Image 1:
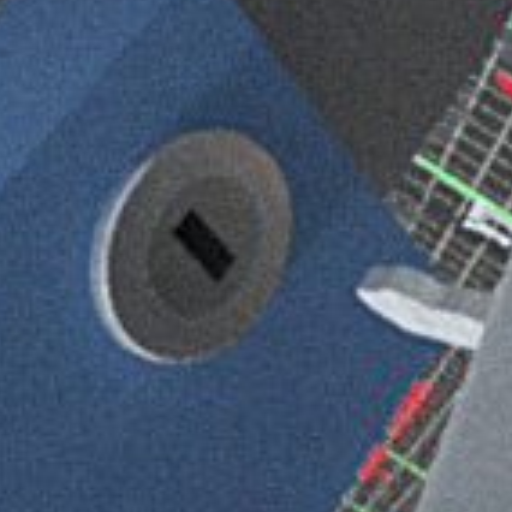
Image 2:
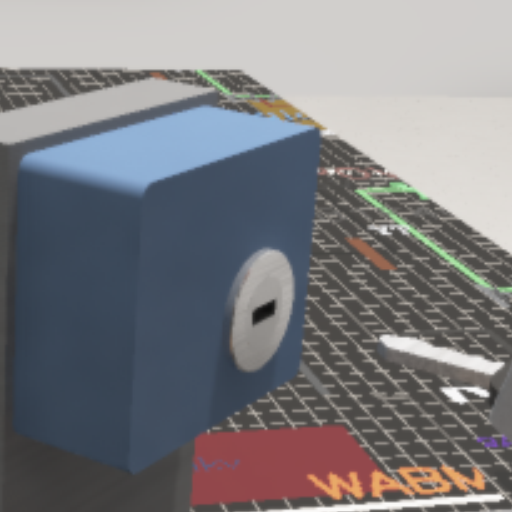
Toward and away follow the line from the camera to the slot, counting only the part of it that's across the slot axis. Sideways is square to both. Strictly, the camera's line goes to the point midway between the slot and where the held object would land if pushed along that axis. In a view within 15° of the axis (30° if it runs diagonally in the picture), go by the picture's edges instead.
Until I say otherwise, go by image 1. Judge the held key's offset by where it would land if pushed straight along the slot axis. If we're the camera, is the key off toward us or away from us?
toward us
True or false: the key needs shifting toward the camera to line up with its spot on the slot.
False
